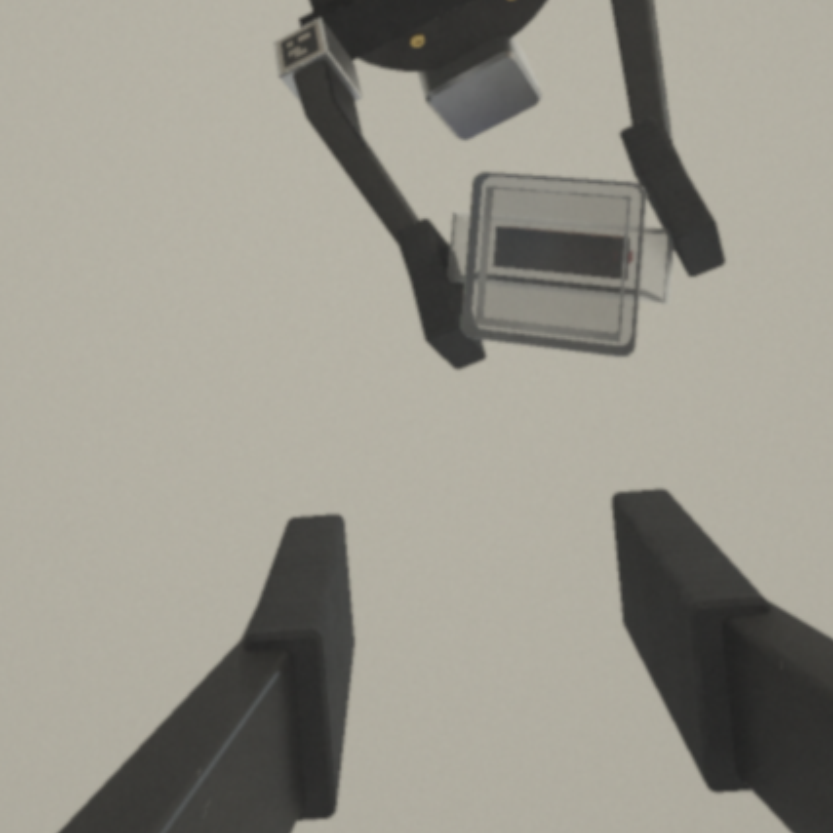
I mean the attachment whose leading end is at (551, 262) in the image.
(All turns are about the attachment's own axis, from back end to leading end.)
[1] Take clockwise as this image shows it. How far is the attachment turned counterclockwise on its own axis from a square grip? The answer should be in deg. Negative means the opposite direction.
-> -28
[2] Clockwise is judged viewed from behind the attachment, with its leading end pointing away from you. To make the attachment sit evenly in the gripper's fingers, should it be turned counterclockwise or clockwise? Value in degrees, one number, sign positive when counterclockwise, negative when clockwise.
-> -28
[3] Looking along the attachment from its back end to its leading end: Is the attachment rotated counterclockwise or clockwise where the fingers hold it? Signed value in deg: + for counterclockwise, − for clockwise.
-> +28
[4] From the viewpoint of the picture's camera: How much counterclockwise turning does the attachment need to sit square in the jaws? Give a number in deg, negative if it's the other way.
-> +28
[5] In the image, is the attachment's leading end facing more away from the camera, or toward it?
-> toward
